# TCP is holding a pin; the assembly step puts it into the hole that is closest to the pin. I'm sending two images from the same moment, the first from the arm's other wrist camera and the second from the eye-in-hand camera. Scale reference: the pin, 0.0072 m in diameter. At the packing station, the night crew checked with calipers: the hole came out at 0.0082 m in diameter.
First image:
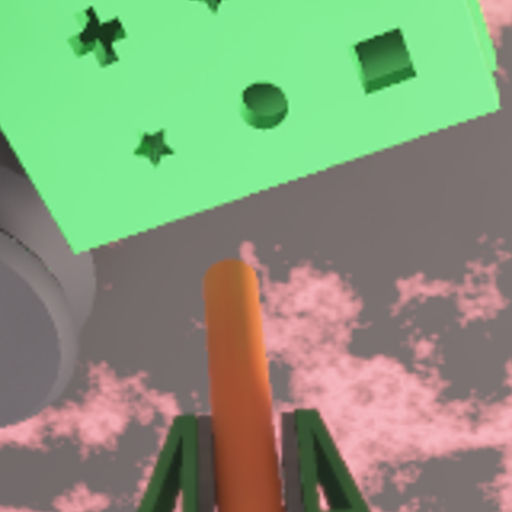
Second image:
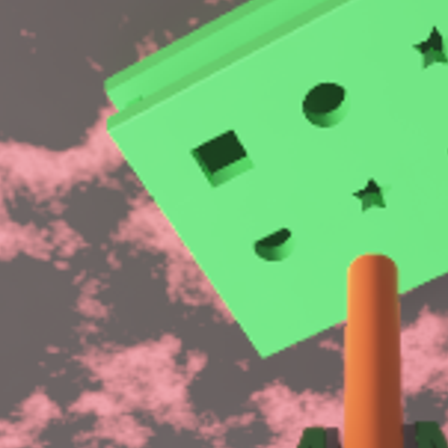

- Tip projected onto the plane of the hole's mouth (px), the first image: [267, 107]
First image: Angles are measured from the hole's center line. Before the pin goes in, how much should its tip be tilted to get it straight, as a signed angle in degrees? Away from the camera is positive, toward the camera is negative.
-2°
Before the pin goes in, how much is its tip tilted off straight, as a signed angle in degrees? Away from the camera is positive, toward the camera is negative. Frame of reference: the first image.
+2°
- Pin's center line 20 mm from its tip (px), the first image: [238, 375]
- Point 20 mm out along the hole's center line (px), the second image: [344, 165]
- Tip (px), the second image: [373, 274]
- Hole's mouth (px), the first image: [263, 106]
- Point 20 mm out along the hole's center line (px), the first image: [249, 168]
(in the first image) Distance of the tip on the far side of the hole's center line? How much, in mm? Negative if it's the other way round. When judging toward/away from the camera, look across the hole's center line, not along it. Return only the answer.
0.1
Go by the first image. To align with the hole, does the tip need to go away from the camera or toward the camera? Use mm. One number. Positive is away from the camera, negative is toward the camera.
-0.1
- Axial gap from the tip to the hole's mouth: 49.7 mm
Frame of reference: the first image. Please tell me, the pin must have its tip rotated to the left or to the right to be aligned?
To the right.
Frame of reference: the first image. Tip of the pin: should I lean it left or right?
Right.
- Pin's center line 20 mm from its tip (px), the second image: [373, 367]
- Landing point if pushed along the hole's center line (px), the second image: [322, 104]
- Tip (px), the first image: [230, 282]
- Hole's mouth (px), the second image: [326, 105]
